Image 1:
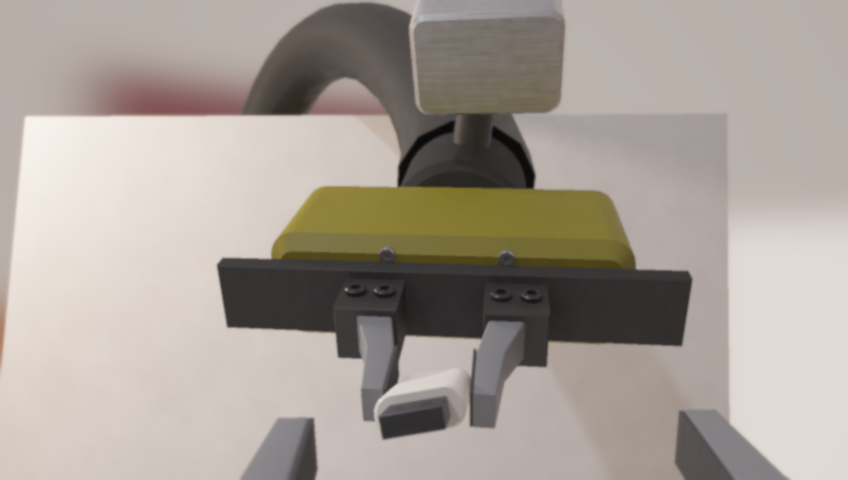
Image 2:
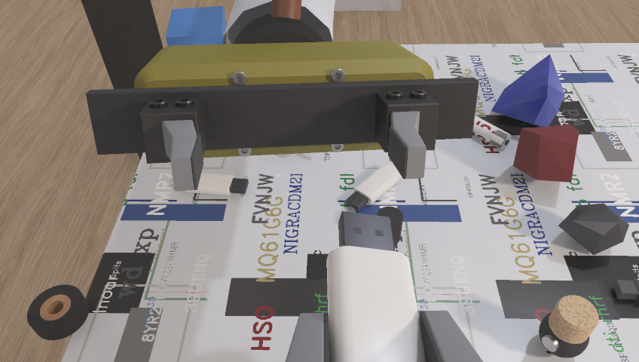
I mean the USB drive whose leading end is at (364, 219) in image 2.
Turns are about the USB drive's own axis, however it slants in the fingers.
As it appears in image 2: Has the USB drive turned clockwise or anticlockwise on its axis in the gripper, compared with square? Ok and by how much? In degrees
clockwise, 12°
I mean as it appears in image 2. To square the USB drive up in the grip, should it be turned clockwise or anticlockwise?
anticlockwise
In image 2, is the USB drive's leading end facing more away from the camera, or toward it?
away
